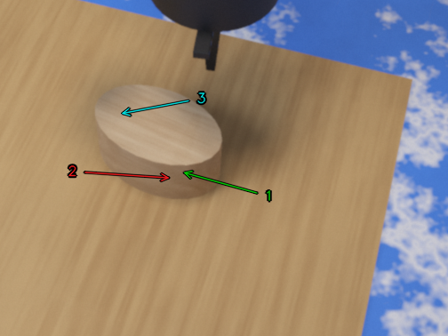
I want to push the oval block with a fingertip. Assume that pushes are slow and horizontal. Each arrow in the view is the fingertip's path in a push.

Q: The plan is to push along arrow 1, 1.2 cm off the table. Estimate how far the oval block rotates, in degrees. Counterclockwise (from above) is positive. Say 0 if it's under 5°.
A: -6
